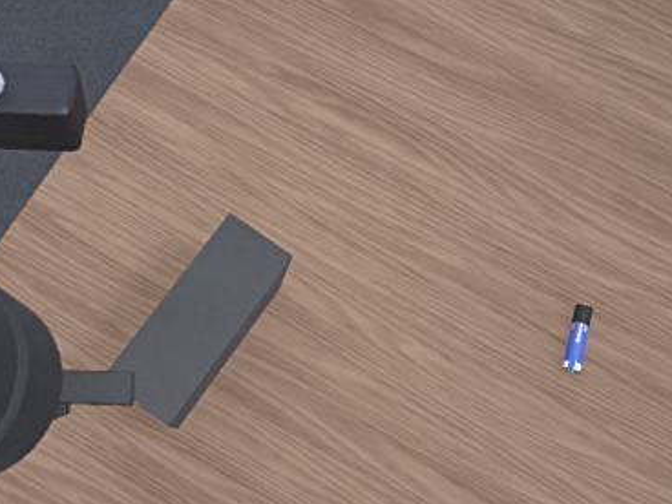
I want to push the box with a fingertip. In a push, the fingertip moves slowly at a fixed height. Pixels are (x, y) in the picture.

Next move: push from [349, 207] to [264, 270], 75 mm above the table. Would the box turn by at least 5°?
No
